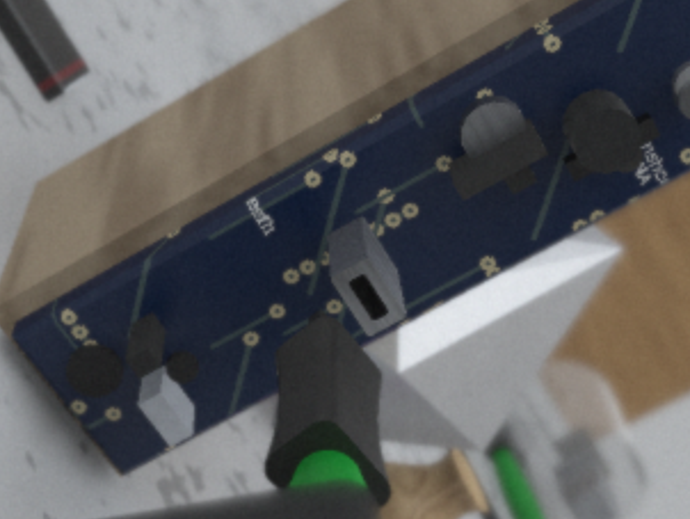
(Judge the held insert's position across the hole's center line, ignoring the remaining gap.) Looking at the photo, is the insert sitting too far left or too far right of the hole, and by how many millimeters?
Too far left, 4.7 mm
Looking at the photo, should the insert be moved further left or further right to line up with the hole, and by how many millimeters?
Further right, 4.7 mm
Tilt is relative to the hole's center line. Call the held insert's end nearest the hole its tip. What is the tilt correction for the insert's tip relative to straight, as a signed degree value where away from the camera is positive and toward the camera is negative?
-6°
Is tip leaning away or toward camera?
away
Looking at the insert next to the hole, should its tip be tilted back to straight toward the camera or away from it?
Its tip should be tilted back toward the camera.
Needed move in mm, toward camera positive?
2.5 mm
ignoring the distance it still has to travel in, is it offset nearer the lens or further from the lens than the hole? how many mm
further from the lens, 2.5 mm
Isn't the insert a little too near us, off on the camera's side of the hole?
No
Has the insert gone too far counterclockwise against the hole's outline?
Yes
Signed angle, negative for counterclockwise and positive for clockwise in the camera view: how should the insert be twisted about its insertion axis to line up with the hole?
8°
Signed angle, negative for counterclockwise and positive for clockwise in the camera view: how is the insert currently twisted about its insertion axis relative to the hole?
-8°
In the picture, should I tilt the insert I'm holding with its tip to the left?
Yes
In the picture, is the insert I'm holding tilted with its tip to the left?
No
